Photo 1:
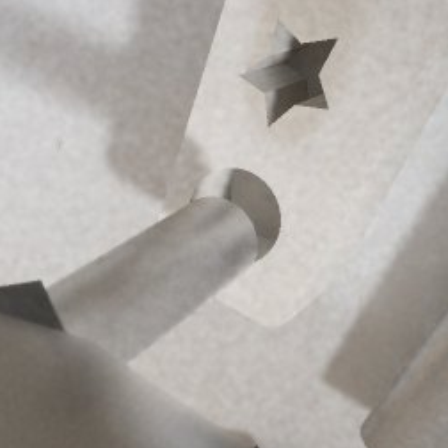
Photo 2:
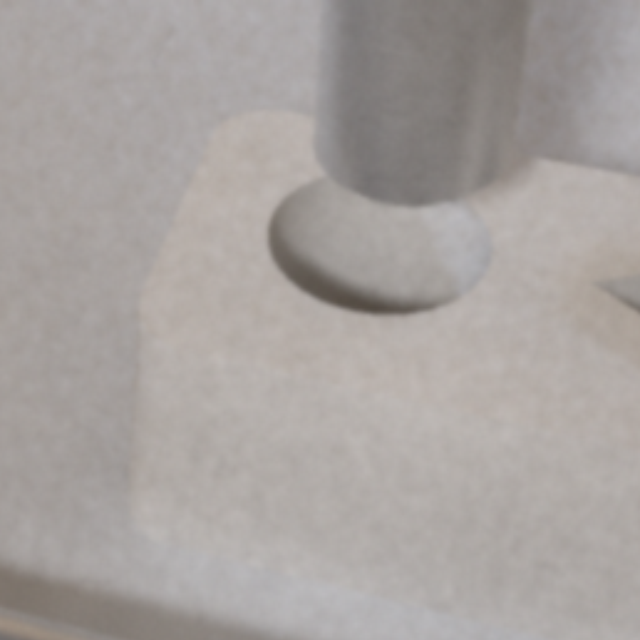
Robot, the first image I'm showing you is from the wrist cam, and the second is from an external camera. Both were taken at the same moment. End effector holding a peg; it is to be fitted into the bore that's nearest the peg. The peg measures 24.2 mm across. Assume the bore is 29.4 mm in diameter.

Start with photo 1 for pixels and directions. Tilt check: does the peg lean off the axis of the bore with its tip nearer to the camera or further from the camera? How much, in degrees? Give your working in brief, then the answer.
If it were straight, the peg would be seen about 34° from end-on
It's seen about 36° from end-on
Its tail end leans 36 - 34 = 2° further from the camera, so its tip points nearer to the camera
Final answer: 2 degrees nearer
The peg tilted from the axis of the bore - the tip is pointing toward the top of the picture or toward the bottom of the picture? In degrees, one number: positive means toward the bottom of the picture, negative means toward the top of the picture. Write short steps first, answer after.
Tip at (219, 237)
50 mm back along its center line: (104, 314)
If it were straight, that would be at (105, 304)
The difference has a component of 8.3 px toward the bottom of the picture
At about 4.43 px/mm, that's 8.3 / 4.43 = 1.9 mm
Its tail end leans asin(1.9 / 50) = 2° that way, so its tip points toward the top of the picture
Final answer: -2
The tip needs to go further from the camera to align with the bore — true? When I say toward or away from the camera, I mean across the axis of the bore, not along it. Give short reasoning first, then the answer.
Photo 1: tip at (219, 237), bore at (232, 218)
Photo 2: tip at (410, 155), bore at (378, 240)
Let g be the gap along the axis, d the offset away from photo 1's camera, and s the offset downward in photo 1
s ≈ 2.9 mm
In photo 1 it looks 5.3 mm out along the axis: 0.53 g + 0.85 d - 0.01 s = 5.3
In photo 2 it looks 10.7 mm out along the axis: 0.77 g + 0.43 d - 0.48 s = 10.7
Solving: g = 18.7 mm, d = -5.4 mm
Final answer: Yes
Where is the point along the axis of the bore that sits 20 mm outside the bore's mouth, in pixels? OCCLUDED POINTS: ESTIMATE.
(196, 238)
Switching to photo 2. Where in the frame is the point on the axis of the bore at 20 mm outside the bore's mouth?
(399, 117)
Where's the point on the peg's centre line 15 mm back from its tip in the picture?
(421, 53)
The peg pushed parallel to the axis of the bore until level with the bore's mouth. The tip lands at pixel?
(390, 270)
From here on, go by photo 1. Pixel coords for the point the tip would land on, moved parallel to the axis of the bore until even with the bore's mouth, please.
(252, 218)
